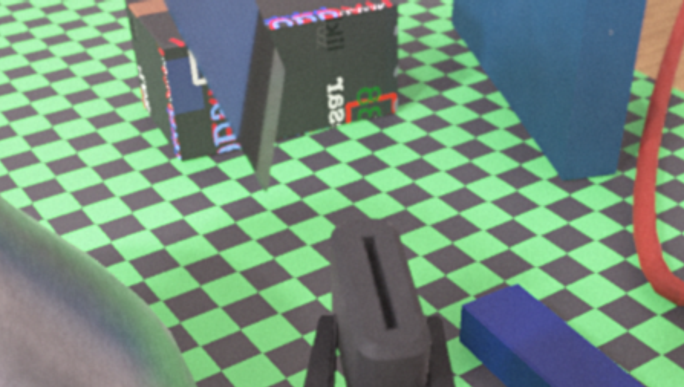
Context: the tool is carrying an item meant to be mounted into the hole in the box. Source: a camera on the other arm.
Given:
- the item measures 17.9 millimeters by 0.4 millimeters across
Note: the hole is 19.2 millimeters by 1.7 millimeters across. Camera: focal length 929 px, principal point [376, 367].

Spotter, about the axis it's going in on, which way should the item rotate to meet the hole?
Counterclockwise
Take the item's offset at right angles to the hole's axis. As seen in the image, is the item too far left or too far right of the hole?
Too far left
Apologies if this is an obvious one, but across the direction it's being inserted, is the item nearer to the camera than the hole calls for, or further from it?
nearer
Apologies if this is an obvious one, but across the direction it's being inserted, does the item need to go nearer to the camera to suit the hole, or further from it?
further
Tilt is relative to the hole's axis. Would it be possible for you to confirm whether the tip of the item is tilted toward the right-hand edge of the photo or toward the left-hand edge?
It is tilted toward the right-hand edge.
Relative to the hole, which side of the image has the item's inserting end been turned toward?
Right
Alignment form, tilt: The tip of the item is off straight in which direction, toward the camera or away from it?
The tip is off straight by 15° away from the camera.
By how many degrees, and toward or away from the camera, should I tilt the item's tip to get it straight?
15 degrees, toward the camera.
